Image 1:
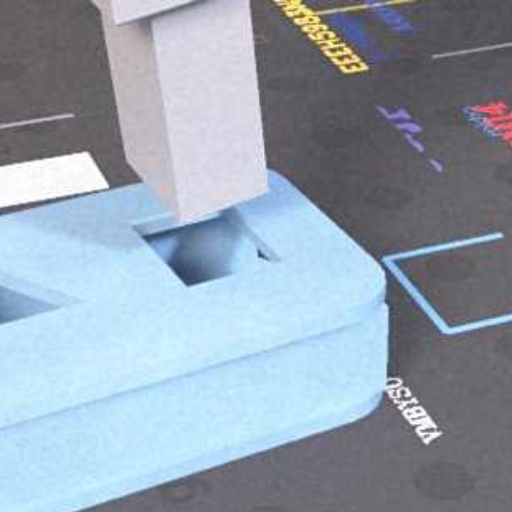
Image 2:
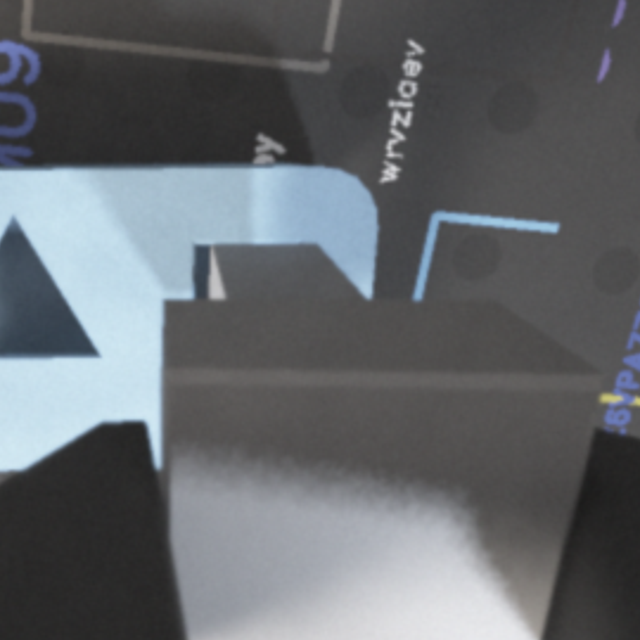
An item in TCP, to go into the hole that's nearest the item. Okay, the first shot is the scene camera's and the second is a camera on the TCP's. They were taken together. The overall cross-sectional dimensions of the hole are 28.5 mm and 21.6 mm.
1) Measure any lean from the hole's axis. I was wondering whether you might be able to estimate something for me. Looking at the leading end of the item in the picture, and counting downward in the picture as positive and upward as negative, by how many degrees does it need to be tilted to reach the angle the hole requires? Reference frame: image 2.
+5°

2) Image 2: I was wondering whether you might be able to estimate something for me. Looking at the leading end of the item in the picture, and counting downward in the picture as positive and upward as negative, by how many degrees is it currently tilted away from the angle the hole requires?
-5°
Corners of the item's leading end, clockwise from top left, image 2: (214, 246), (312, 246), (303, 368), (211, 367)
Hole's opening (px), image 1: (206, 240)
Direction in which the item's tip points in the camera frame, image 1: [0.03, 0.73, 0.68]
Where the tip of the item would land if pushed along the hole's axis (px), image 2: (244, 294)
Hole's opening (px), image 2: (244, 309)
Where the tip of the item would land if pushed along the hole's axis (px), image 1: (199, 233)
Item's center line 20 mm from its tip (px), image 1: (185, 95)
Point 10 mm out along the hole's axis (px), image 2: (255, 321)
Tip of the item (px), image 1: (196, 179)

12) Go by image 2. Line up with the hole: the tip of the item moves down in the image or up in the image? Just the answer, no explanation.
Down

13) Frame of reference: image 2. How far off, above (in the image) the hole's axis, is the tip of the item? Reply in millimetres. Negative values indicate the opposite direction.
3.4

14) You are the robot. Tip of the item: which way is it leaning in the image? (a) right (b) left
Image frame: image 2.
a

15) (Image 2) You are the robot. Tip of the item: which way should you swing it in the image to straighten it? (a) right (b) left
b
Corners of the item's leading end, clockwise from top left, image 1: (131, 164), (208, 136), (264, 194), (183, 224)
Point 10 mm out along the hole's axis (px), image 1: (204, 198)
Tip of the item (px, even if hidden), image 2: (259, 308)
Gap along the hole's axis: 12.9 mm

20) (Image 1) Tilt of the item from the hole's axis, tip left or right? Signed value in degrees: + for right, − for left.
4

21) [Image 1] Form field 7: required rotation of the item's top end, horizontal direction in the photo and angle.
Right, 4°
